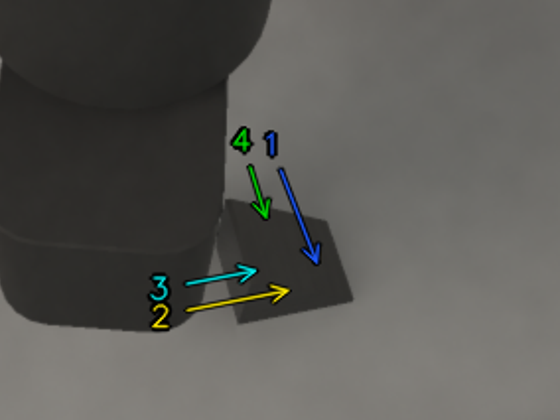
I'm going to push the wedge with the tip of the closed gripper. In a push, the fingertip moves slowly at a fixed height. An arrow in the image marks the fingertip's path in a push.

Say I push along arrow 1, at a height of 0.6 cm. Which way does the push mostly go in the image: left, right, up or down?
down

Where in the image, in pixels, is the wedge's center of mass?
(271, 261)

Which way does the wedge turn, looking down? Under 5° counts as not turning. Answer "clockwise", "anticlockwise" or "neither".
clockwise
